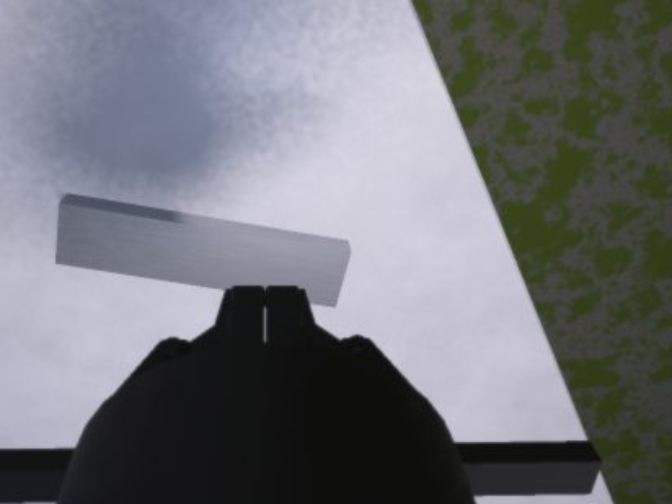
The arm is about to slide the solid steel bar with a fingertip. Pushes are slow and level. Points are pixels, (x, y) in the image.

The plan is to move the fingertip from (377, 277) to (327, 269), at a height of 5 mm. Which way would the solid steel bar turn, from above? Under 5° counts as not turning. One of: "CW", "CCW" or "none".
none

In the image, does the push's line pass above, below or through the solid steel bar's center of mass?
Through it

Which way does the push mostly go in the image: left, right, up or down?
left
